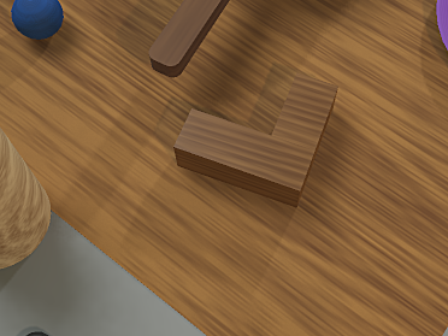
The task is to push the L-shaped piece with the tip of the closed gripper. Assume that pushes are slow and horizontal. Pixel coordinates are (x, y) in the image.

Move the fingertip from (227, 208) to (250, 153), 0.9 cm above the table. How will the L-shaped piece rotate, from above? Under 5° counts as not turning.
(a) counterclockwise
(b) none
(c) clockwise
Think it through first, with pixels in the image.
In the image, it goes mostly up.
The center of mass is at (267, 144). Projected to the push's height, it's at (266, 148).
The push's line passes left of the center of mass.
Pushing up, left of the center of mass, turns it clockwise.
Answer: c
